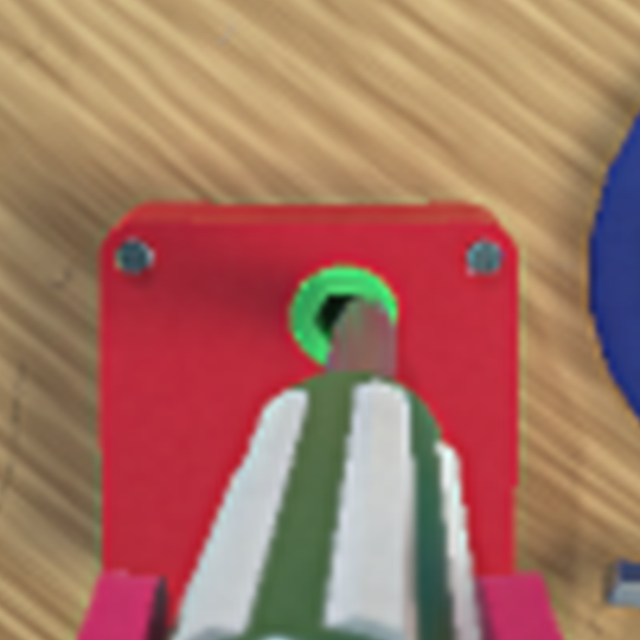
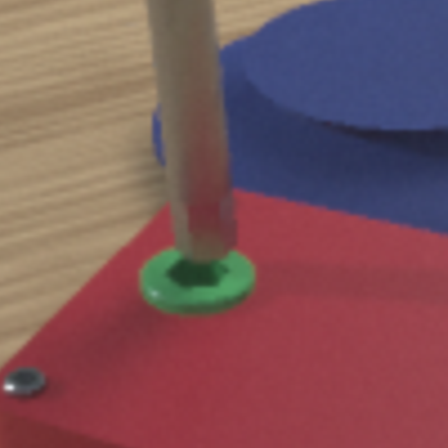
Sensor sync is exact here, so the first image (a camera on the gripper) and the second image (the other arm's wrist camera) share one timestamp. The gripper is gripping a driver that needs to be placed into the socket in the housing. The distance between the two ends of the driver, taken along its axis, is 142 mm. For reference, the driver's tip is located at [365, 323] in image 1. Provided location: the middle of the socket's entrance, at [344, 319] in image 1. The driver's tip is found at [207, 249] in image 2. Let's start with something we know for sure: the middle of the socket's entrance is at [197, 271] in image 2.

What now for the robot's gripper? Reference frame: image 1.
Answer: Tilt the driver's back end 3 deg right and 2 deg down in the image, pivoting on its tip. Shift the driver 3 mm left. Then push it straight in.
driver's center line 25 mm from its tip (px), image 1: [361, 359]
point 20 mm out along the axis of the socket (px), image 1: [346, 352]
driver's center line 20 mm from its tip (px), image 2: [193, 125]
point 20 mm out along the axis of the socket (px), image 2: [192, 145]
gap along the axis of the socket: 2 mm
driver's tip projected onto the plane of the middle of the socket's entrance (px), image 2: [207, 261]
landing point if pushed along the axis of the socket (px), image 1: [365, 319]

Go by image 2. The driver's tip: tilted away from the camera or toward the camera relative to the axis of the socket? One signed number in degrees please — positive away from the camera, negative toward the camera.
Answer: 2
